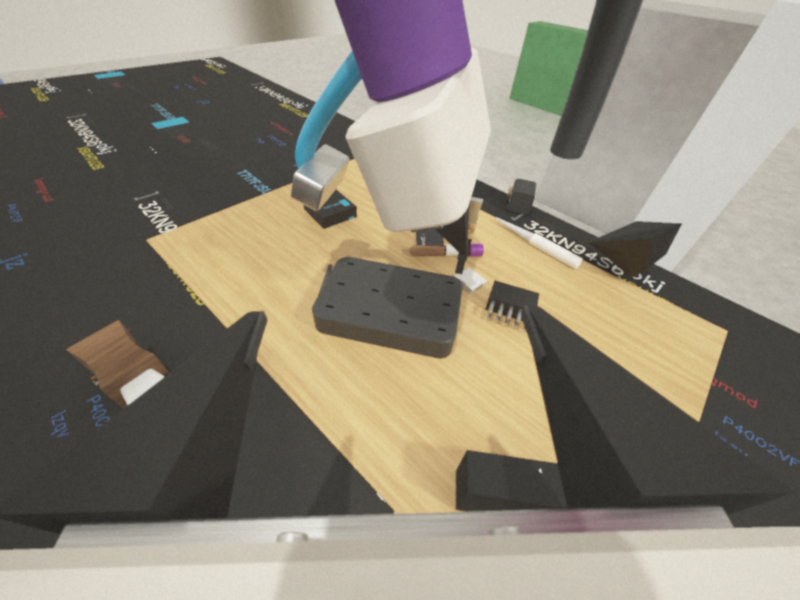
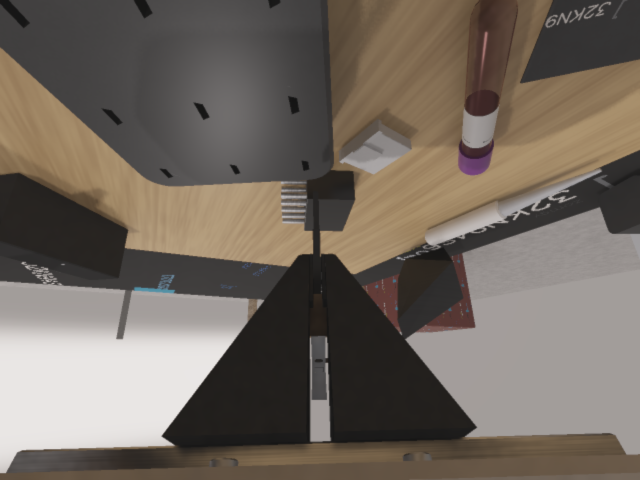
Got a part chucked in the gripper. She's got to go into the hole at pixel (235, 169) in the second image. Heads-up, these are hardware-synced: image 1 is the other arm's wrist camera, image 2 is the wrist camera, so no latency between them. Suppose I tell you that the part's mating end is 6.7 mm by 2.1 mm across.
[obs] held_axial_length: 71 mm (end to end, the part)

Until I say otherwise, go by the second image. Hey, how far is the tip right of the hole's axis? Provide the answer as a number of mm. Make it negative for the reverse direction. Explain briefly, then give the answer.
Tip at (315, 194), hole at (235, 169)
Gap along the axis ≈ 9.4 mm
Pushed straight in, it lands at (315, 173)
Its miss has a component of 80.1 px right
Scale that way ≈ 2.59 px/mm
Offset = 80.1 / 2.59 = 30.9 mm
Answer: 30.9
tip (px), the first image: (458, 273)
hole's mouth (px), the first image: (446, 304)
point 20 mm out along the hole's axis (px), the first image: (450, 287)
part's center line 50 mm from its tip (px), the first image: (470, 224)
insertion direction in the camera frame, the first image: [-0.05, 0.69, 0.73]
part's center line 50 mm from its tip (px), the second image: (318, 327)
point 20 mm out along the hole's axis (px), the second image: (231, 216)
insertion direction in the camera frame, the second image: [-0.02, -0.94, 0.34]
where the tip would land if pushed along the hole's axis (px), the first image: (456, 281)
